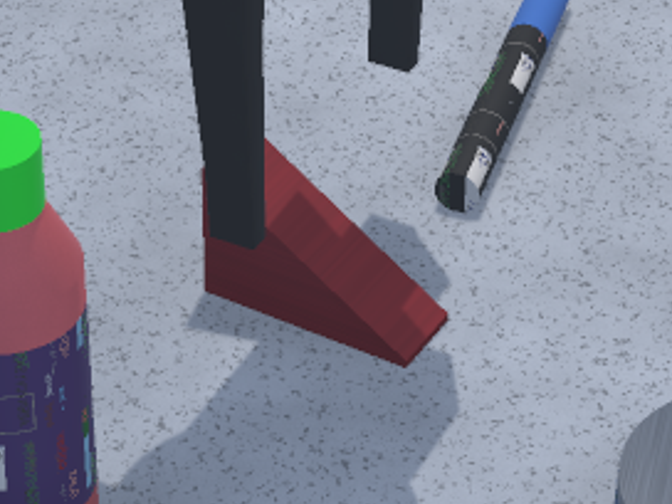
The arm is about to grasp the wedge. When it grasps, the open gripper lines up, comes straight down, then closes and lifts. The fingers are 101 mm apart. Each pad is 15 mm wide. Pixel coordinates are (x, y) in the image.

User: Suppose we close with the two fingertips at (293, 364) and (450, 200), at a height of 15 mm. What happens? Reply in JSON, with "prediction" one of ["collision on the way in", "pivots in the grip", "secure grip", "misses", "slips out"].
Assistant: {"prediction": "secure grip"}
